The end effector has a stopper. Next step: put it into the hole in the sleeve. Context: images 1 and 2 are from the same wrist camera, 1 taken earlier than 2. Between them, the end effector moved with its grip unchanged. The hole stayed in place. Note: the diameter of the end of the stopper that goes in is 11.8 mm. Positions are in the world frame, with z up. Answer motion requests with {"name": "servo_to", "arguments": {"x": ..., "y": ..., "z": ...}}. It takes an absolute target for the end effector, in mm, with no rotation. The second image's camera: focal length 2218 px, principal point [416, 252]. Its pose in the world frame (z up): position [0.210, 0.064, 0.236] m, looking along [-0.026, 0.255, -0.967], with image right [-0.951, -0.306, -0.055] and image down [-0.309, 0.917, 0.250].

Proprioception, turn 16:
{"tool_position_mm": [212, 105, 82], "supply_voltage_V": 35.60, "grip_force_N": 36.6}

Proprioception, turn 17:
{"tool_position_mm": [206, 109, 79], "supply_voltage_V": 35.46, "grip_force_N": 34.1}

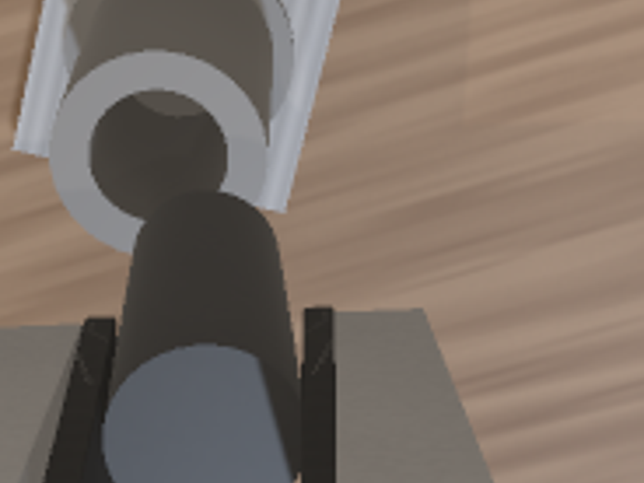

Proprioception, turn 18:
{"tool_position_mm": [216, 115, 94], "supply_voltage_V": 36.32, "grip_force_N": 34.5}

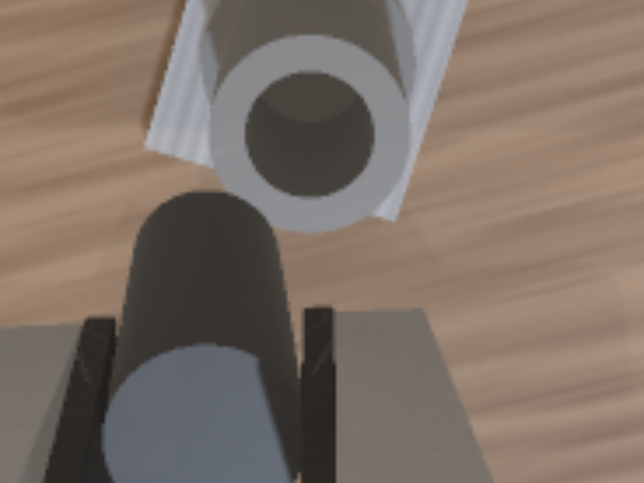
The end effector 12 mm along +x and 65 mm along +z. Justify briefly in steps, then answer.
Now at [216, 115, 94]
Move by [12, 0, 65]
x: 216 + 12 = 228
y: 115 + 0 = 115
z: 94 + 65 = 159
Final answer: {"name": "servo_to", "arguments": {"x": 228, "y": 115, "z": 159}}
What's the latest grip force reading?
34.5 N
